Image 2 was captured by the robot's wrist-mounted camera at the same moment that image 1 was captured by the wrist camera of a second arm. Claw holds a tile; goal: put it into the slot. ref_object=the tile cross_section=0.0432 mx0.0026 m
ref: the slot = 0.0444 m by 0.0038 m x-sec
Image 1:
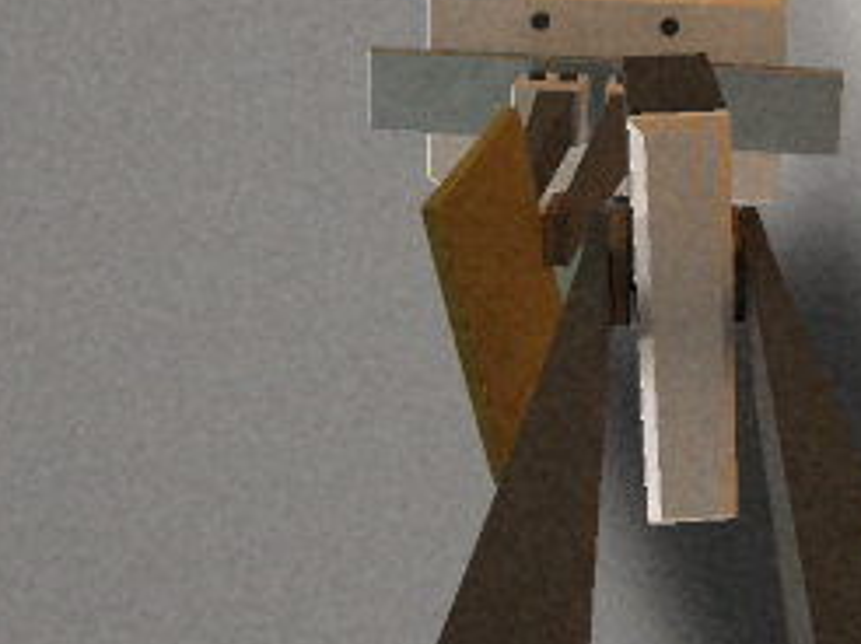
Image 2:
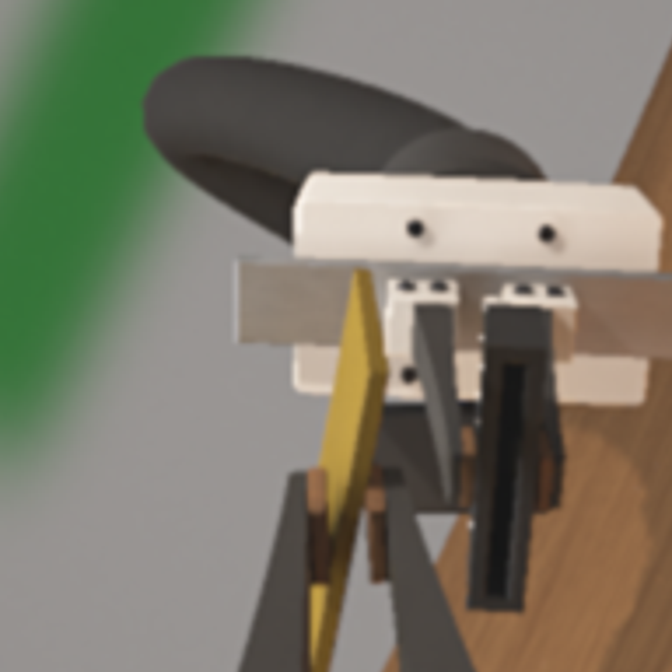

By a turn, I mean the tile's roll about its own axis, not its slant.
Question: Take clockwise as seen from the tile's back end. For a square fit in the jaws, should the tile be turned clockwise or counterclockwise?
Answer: counterclockwise
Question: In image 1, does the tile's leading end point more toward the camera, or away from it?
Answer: toward
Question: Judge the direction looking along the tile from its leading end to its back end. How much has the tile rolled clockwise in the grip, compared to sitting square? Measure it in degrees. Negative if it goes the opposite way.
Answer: -13
